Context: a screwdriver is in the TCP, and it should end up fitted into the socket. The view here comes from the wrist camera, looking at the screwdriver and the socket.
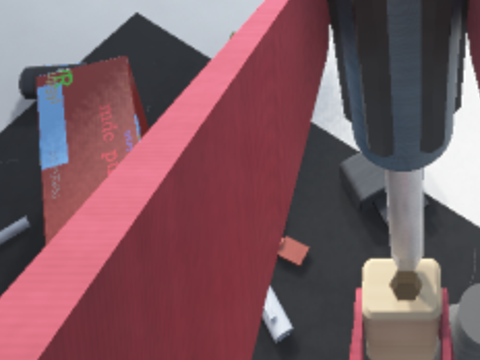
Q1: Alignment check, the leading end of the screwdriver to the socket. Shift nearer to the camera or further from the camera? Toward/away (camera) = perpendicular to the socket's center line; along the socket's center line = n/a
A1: nearer

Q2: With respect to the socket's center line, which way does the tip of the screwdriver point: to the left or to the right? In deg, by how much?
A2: right, 1°

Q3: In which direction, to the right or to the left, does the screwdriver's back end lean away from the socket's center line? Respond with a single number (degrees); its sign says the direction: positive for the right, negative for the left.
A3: -1
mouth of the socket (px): (406, 285)
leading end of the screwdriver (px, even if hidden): (406, 256)
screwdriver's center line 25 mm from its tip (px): (405, 220)
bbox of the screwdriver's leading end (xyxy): [394, 244, 419, 269]
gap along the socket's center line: 0.49 cm
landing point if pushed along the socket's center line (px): (406, 263)
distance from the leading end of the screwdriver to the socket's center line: 0.61 cm
